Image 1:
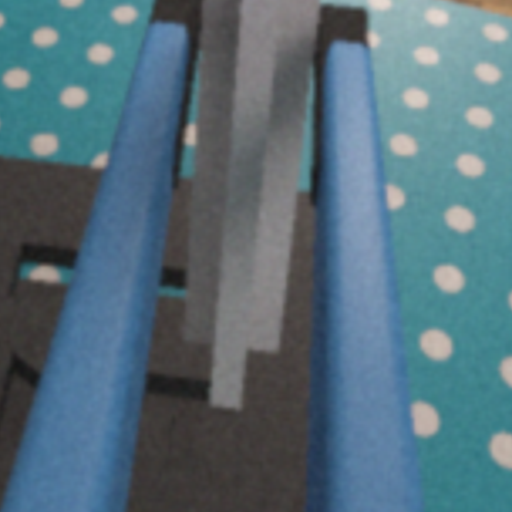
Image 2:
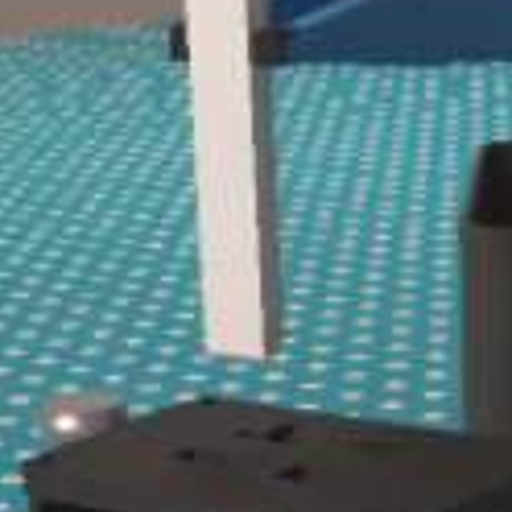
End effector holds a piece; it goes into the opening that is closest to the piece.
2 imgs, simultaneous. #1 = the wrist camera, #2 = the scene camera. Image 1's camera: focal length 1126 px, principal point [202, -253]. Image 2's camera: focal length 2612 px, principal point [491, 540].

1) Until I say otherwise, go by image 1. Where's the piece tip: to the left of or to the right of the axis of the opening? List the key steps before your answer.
Leading end at [228, 362], opening at [186, 423]
Gap along the axis ≈ 18.4 mm
Pushed straight in, it lands at [223, 426]
Its miss has a component of 37.1 px right
Scale that way ≈ 5.78 px/mm
Offset = 37.1 / 5.78 = 6.4 mm
Answer: Right
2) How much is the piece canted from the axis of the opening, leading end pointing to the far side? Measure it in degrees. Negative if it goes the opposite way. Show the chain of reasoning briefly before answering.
If it were straight, the piece would be seen about 32° from end-on
It's seen about 34° from end-on
Its upper end leans 34 - 32 = 2° to the far side, so its leading end points to the near side
Answer: -2
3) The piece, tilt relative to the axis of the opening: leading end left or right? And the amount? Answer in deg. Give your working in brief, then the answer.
Leading end at [228, 362]
50 mm back along its center line: [248, 145]
If it were straight, that would be at [247, 151]
The difference has a component of 0.2 px right
At about 6.96 px/mm, that's 0.2 / 6.96 = 0.0 mm
Its upper end leans asin(0.0 / 50) = 0° that way
Answer: 0 degrees
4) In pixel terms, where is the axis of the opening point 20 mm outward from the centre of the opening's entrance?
[190, 352]
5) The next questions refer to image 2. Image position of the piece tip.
[255, 349]
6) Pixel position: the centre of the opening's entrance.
[282, 431]
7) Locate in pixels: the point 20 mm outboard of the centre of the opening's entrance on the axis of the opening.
[279, 345]
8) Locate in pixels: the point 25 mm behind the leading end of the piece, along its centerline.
[250, 241]
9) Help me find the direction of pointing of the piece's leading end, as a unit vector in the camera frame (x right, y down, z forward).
[0.02, 0.95, 0.32]
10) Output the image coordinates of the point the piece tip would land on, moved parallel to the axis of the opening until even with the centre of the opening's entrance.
[258, 428]
